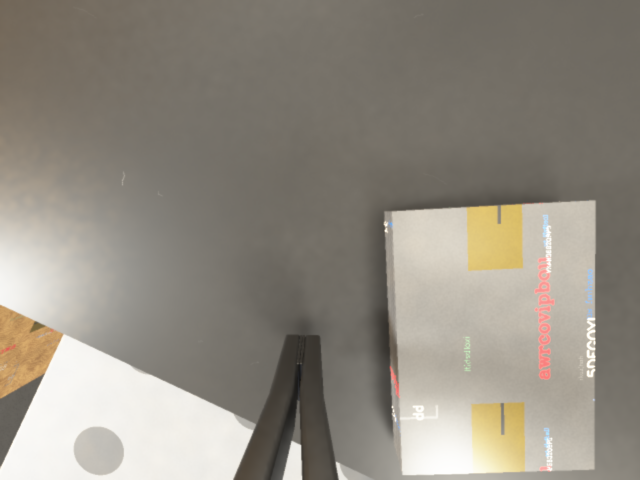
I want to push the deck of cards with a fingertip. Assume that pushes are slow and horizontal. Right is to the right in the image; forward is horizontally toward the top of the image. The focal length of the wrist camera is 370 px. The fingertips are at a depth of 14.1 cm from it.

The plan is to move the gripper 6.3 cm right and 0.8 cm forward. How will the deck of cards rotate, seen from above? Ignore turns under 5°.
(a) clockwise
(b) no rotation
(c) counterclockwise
b

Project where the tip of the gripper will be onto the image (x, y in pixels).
[472, 334]

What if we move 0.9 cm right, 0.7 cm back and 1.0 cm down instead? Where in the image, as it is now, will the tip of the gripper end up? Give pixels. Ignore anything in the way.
[327, 360]

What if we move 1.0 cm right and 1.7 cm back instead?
[330, 396]

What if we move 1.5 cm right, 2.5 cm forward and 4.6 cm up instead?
[349, 328]

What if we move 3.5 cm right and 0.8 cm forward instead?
[397, 333]
